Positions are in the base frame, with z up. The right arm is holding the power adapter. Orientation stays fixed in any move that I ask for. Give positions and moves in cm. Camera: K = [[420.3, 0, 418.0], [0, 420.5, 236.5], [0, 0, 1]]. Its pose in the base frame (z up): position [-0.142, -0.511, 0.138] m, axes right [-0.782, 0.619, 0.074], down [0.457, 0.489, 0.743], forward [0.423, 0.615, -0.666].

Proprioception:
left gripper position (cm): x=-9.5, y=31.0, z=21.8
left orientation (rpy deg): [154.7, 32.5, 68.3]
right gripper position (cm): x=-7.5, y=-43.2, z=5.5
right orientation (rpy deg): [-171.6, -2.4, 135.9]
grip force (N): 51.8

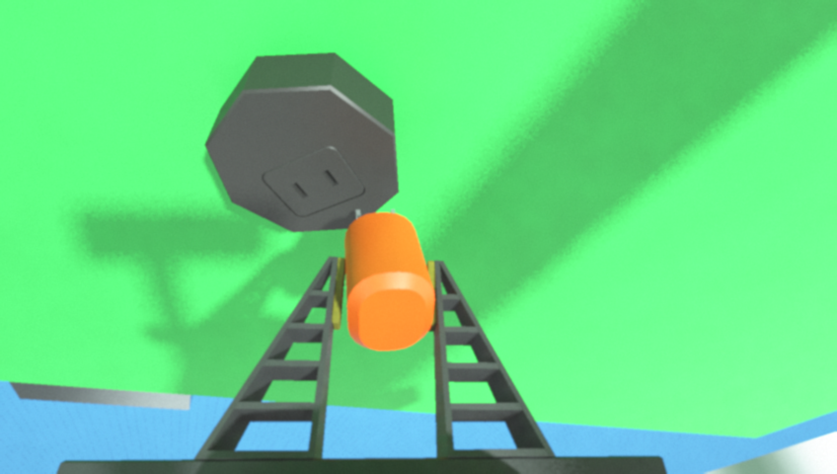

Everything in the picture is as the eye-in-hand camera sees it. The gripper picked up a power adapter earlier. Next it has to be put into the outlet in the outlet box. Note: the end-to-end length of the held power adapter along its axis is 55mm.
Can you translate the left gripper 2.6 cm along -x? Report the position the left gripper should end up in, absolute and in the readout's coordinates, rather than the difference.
x=-12.1, y=31.0, z=21.8

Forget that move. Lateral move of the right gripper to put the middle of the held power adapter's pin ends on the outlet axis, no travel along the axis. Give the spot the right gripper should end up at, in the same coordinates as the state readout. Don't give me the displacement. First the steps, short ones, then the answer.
Now at x=-7.5, y=-43.2, z=5.5
Move by x=0.7, y=-2.3, z=0.0
x: -7.5 + 0.7 = -6.8
y: -43.2 - 2.3 = -45.5
z: 5.5 + 0.0 = 5.5
Final answer: x=-6.8, y=-45.5, z=5.5
